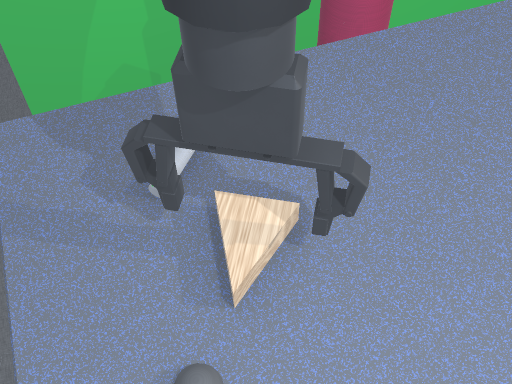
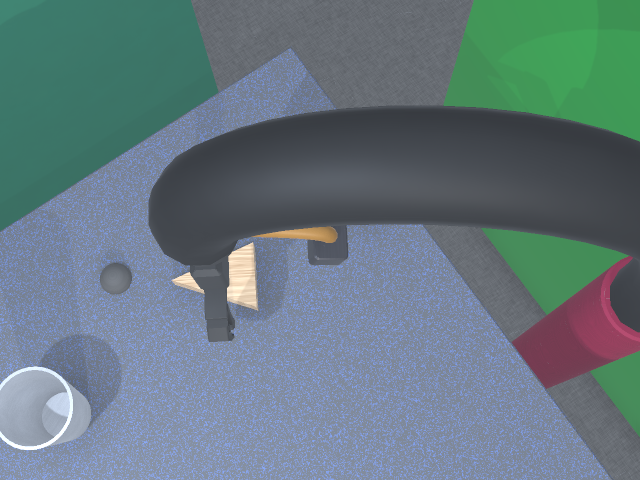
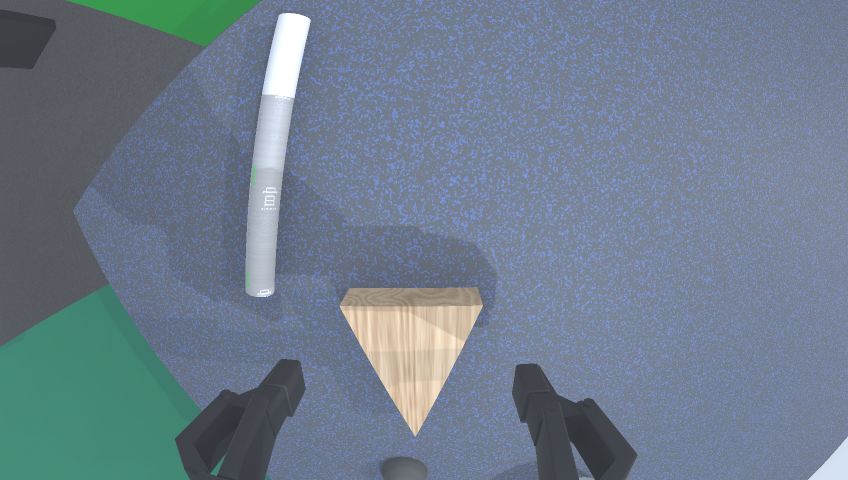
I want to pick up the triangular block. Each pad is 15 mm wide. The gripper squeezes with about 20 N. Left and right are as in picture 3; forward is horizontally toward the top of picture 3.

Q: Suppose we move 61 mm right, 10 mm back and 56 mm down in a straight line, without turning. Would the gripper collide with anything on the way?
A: Yes.
